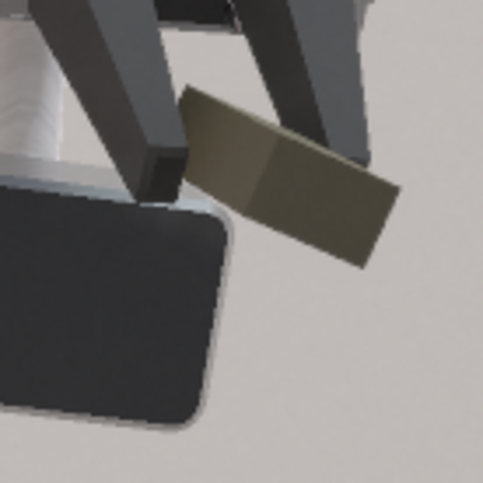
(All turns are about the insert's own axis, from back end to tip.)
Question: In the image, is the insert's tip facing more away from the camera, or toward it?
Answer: Toward

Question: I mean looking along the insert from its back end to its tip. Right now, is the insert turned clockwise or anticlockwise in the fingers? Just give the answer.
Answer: Anticlockwise
